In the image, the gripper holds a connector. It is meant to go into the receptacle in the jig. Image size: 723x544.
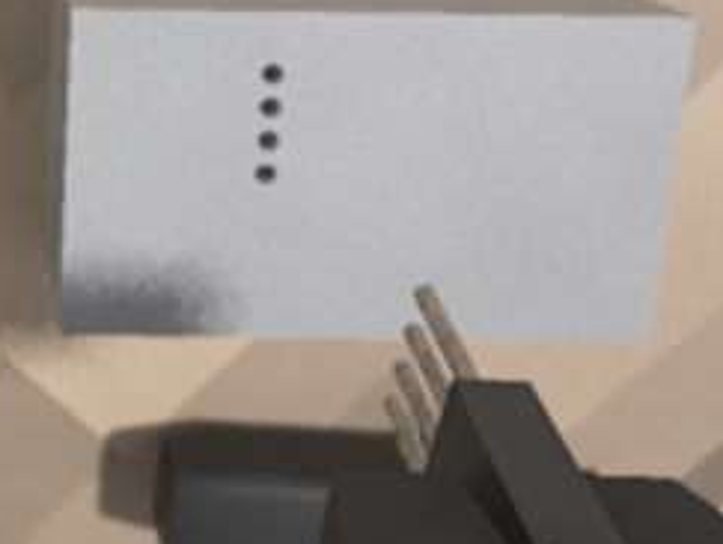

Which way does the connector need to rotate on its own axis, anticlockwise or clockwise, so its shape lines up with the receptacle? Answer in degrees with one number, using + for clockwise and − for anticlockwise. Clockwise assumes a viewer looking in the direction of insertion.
0.0
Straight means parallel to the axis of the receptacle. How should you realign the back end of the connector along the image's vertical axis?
Tilt it up
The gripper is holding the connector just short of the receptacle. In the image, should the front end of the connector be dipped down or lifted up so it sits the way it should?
down
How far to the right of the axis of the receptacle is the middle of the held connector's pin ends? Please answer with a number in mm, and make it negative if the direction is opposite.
-0.5
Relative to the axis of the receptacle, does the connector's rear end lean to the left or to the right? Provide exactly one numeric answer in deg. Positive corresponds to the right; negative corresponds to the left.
-2.2
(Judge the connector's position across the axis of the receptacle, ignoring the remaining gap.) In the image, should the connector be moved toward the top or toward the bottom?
Top
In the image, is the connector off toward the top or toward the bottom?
Bottom
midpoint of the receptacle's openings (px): [268, 125]
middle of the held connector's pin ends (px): [407, 348]
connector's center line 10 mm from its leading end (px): [470, 483]
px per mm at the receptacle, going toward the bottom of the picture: 9.6
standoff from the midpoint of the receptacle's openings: 32.2 mm
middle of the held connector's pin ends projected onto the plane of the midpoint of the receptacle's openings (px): [261, 156]
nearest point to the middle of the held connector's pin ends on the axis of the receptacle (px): [418, 305]
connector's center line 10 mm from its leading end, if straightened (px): [483, 448]
